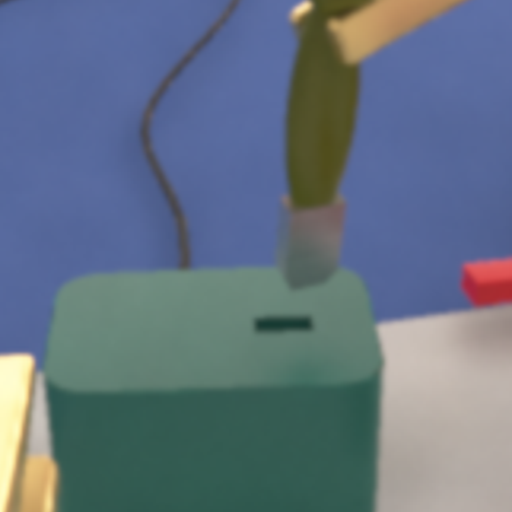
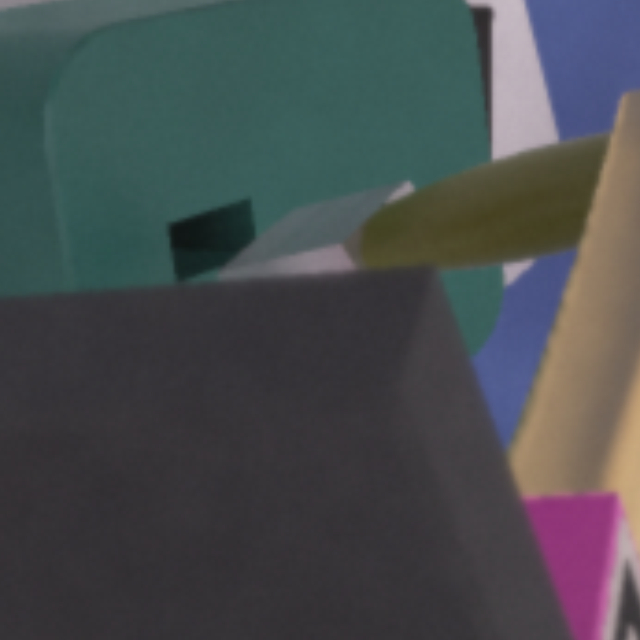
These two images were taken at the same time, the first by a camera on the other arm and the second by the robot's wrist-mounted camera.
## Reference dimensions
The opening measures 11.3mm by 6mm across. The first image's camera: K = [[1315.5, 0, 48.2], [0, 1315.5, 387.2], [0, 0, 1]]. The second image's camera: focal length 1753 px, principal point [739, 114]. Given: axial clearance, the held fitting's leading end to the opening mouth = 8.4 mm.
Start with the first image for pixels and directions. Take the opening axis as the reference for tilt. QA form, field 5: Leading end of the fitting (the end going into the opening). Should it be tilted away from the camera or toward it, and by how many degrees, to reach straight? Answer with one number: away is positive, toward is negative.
-12°
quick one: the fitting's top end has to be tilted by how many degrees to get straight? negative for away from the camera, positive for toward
-12°
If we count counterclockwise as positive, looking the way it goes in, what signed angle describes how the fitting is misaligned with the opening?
18°
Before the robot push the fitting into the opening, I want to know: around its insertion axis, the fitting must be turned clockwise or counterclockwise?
Clockwise
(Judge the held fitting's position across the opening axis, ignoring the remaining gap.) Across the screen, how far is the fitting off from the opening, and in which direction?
4 mm to the right
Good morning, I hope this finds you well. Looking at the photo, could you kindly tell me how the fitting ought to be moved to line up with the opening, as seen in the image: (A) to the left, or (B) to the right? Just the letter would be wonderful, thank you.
A
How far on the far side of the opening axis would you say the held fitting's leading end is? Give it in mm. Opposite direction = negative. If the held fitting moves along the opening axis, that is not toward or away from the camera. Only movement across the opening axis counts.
2
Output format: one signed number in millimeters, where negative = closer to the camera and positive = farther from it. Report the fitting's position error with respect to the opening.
2
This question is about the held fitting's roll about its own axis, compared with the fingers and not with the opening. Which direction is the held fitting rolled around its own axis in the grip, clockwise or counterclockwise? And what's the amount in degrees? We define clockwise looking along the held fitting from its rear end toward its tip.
9° clockwise
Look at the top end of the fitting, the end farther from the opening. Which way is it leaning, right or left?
Right
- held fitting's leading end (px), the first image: [304, 281]
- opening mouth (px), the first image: [283, 323]
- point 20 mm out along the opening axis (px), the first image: [283, 231]
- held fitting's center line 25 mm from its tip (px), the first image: [315, 175]
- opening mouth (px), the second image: [214, 239]
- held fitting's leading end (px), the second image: [248, 268]
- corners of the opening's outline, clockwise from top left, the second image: [167, 224], [250, 197], [258, 253], [176, 283]
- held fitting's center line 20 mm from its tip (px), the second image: [393, 235]
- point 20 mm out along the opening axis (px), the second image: [367, 247]
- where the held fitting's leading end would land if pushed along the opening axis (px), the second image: [185, 264]
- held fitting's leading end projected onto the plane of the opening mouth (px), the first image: [304, 319]
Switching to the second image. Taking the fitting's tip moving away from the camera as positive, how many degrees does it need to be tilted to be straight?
-7°
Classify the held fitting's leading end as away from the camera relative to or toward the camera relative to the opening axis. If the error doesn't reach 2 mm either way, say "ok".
toward
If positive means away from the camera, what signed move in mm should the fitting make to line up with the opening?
+4 mm
